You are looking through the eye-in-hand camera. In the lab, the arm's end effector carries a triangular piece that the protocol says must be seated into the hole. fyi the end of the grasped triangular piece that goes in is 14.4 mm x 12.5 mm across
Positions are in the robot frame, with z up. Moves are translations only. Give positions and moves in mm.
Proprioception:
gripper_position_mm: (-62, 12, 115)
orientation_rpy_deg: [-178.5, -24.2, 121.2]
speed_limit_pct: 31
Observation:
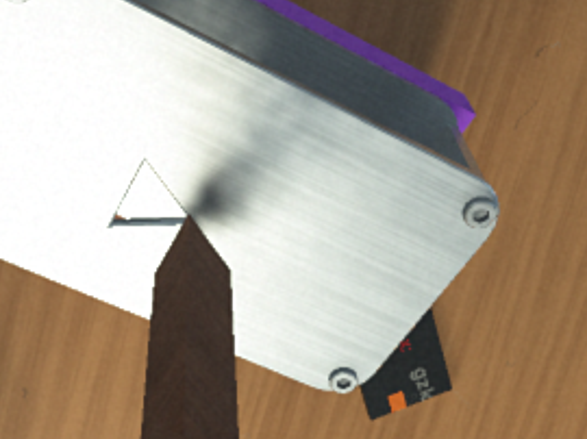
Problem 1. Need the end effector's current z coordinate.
115
